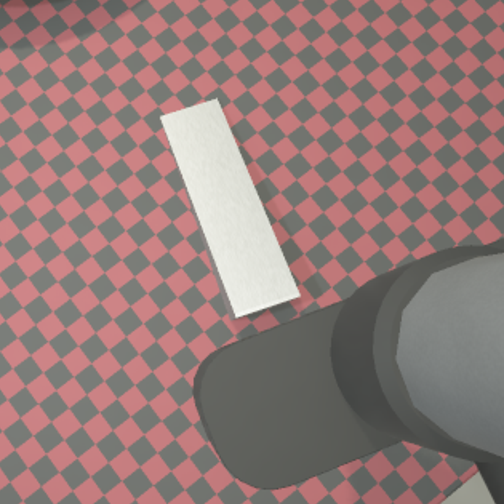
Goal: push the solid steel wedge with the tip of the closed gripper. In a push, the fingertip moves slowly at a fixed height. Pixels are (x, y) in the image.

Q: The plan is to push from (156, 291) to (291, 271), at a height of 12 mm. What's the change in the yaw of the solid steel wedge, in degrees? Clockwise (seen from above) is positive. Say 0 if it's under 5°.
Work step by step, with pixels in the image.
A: In the image, it goes mostly right.
The center of mass is at (234, 231).
The push's line passes below the center of mass.
Pushing right, below the center of mass, turns it counterclockwise.
Answer: -35
